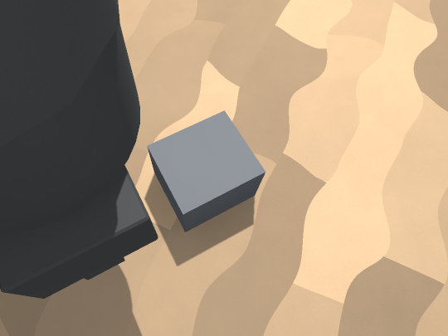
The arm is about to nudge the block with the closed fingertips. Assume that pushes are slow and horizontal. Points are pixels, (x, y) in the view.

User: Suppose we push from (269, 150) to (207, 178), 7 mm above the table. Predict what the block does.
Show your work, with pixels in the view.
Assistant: In the view, it goes mostly left.
The center of mass is at (204, 172). Projected to the push's height, it's at (204, 179).
The push's line passes through the center of mass.
Pushing left, through the center of mass, slides it with almost no turn.
Answer: It slides along with almost no turn.
